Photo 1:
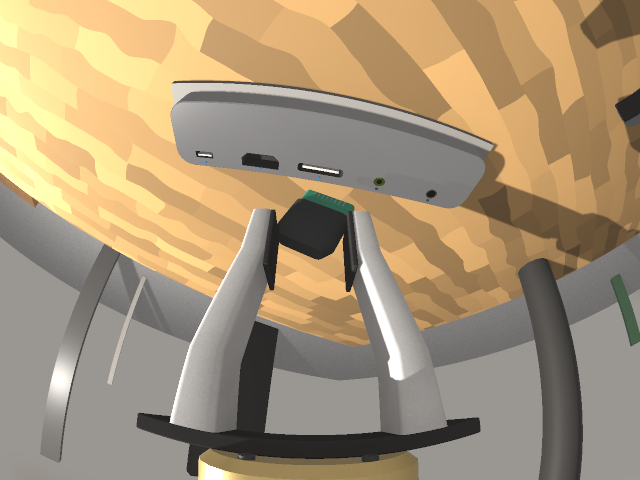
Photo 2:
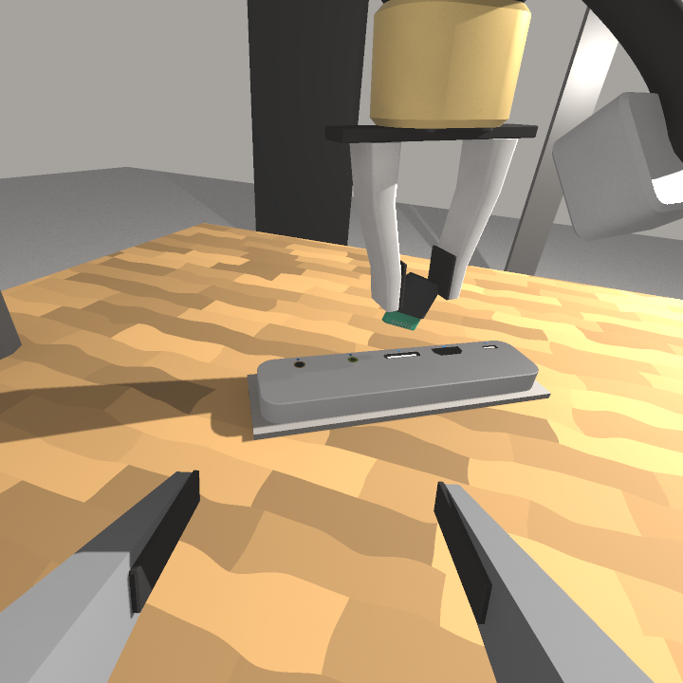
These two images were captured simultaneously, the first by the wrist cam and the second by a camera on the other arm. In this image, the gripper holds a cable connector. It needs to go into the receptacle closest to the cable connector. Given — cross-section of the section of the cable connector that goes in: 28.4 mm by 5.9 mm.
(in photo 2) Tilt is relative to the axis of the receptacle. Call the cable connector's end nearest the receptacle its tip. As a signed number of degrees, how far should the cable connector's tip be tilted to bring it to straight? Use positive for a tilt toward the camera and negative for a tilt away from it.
-11°
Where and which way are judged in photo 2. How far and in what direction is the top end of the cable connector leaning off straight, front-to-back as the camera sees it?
11° away from the camera
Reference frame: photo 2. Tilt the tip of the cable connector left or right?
Right
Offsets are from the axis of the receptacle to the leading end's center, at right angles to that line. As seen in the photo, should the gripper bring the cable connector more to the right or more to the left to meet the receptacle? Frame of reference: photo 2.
It should bring it more to the right.
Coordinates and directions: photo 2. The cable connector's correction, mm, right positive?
6.6 mm
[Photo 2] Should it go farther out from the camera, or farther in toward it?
Farther out from the camera, 3.7 mm.
